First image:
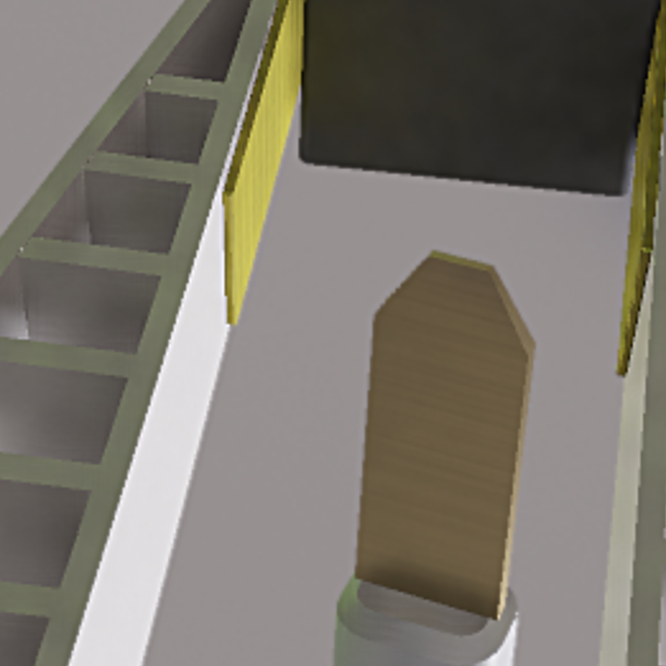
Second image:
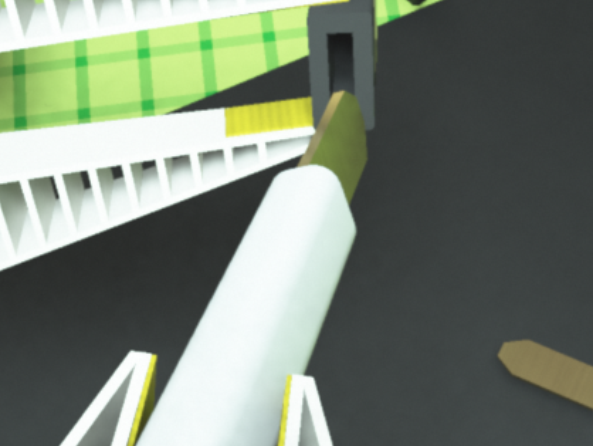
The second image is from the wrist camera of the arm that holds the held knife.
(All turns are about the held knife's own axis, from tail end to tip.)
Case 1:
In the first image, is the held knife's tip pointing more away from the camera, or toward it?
Toward

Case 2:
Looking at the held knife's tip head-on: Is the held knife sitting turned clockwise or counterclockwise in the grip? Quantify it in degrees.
27 deg clockwise

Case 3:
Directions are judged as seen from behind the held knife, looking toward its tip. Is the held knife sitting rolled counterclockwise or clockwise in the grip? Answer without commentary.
Counterclockwise
